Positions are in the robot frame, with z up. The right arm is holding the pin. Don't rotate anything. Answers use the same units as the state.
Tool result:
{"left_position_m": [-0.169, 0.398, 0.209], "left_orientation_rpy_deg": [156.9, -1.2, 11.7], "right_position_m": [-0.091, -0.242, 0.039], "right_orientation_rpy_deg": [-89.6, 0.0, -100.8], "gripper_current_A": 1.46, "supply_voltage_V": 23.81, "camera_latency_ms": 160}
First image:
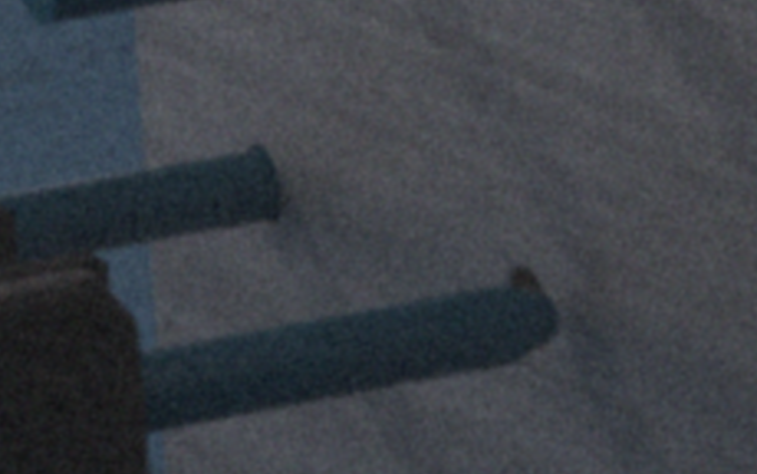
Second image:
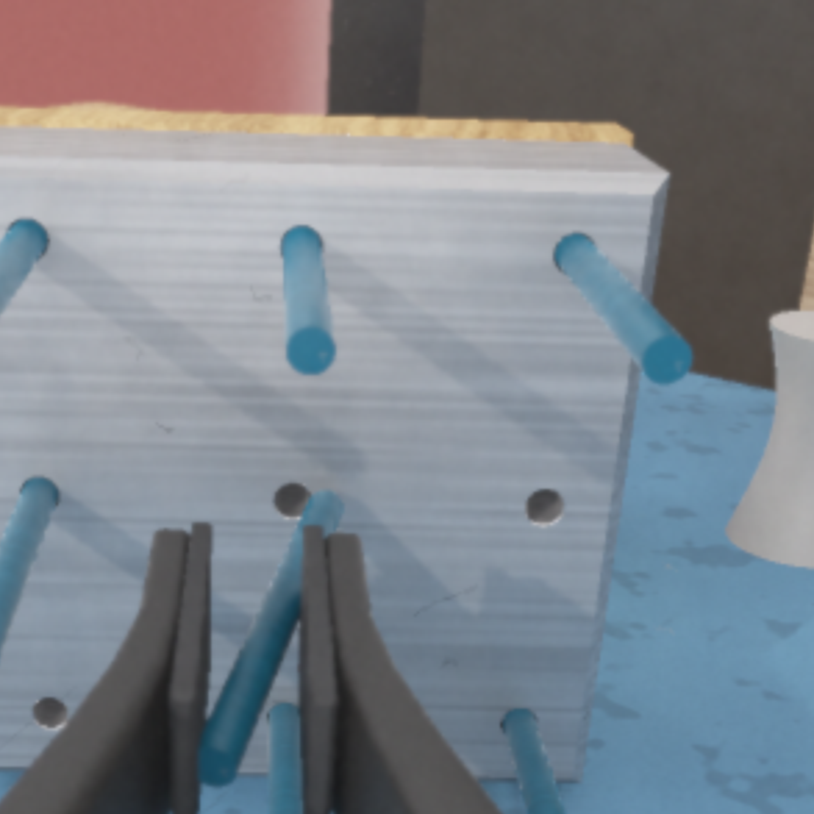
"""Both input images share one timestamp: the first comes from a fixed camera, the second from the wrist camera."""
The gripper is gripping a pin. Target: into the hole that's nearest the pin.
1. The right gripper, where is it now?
[-0.091, -0.242, 0.039]
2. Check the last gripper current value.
1.46 A
